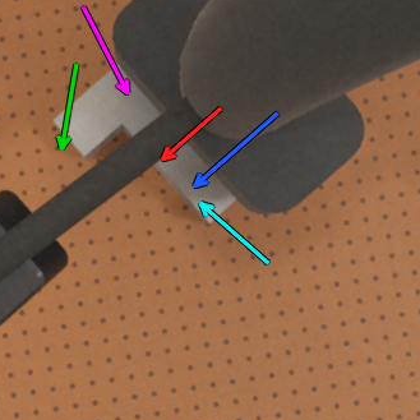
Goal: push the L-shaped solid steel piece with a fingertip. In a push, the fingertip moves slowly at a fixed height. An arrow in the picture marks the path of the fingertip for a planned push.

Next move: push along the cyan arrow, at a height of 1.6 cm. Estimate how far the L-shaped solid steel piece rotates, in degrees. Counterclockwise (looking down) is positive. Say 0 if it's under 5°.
0
